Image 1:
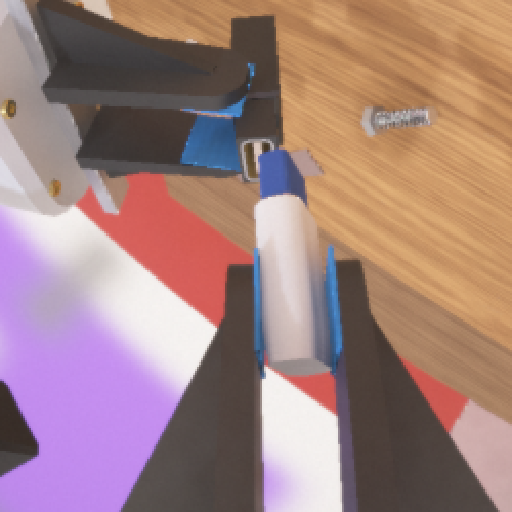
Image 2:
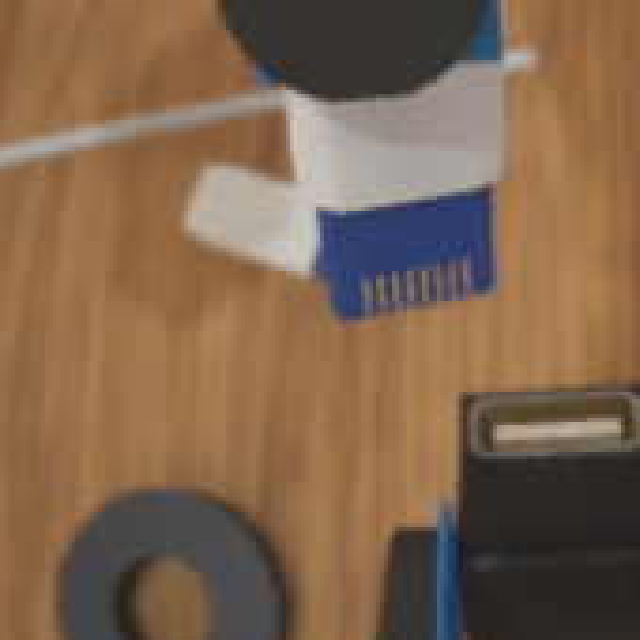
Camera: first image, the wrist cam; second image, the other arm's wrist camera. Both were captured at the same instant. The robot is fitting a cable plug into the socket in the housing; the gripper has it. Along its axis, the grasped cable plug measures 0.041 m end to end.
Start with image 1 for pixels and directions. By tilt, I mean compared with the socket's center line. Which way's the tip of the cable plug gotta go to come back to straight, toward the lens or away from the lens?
Away
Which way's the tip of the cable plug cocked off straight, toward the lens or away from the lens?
Toward
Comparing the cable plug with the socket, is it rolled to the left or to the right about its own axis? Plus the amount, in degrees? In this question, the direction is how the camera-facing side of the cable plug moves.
Left, 17°
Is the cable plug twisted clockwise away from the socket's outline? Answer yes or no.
No
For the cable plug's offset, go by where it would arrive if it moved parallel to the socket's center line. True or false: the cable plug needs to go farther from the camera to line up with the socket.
True
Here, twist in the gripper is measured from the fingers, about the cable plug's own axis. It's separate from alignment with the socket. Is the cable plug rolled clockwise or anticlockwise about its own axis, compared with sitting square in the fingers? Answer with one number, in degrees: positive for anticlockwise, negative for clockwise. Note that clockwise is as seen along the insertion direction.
+18
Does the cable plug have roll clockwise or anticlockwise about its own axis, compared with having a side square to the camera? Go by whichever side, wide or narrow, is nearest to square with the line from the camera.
Anticlockwise
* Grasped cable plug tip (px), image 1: (282, 168)
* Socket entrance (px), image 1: (258, 161)
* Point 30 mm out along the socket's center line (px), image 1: (262, 276)
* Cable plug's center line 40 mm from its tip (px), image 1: (300, 362)
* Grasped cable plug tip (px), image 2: (410, 290)
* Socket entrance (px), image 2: (557, 423)
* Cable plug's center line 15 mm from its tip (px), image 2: (397, 131)
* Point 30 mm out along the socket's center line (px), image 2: (547, 115)
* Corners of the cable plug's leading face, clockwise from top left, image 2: (325, 287), (478, 257), (499, 292), (336, 325)
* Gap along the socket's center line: 11.7 mm
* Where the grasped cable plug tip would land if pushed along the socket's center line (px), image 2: (425, 390)
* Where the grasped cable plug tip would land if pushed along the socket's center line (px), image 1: (279, 126)
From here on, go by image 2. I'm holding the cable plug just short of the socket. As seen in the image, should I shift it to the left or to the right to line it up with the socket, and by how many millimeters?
To the right, 11.8 mm
